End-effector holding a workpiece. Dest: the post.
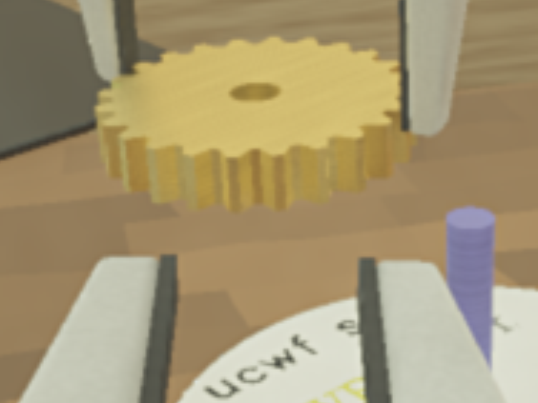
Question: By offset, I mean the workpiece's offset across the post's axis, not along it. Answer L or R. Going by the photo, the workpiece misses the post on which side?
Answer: L
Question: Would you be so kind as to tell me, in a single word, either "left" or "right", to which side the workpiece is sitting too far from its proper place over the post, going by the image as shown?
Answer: left
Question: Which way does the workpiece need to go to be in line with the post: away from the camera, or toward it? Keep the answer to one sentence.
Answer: It needs to go toward the camera.
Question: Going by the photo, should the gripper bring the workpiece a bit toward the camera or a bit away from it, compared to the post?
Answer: A bit toward the camera, 5.4 mm.
